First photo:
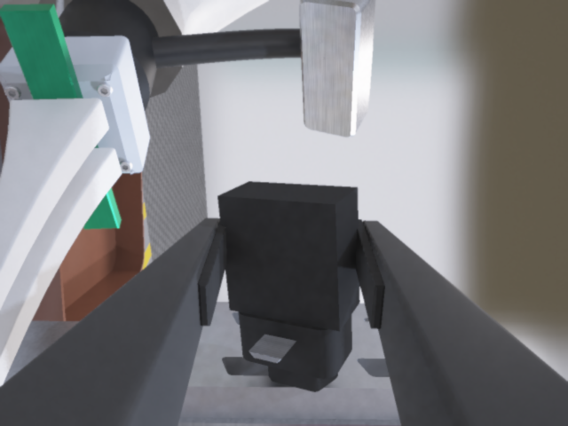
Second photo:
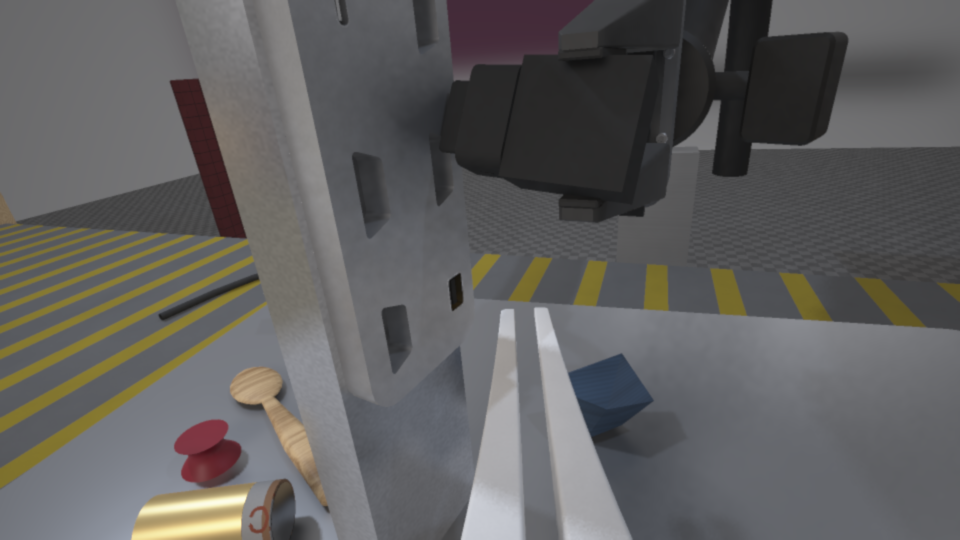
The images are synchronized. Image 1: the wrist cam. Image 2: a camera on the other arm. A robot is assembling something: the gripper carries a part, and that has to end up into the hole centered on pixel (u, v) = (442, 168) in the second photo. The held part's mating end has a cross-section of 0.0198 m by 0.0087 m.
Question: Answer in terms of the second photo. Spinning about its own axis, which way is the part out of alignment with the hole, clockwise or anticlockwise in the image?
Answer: It's out clockwise.
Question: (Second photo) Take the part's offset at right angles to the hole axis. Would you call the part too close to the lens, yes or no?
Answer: No
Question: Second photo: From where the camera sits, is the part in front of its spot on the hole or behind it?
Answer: behind
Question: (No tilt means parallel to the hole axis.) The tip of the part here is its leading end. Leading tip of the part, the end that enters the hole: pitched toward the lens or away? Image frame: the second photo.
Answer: Toward the lens
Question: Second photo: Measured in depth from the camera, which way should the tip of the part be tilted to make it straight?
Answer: Away from the camera
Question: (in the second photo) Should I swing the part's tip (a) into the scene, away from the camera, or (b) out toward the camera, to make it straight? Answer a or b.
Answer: a
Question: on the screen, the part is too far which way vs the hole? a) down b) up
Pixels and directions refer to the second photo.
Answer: b
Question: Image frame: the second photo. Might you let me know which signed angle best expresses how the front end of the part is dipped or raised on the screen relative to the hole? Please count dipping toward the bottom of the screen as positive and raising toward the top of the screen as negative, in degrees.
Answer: -4°
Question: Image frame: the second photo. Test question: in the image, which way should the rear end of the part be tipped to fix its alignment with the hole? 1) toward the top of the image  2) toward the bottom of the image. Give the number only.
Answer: 1
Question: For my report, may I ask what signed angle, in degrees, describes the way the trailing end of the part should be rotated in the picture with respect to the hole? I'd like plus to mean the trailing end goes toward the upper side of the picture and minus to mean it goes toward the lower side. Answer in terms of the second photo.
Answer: +4°
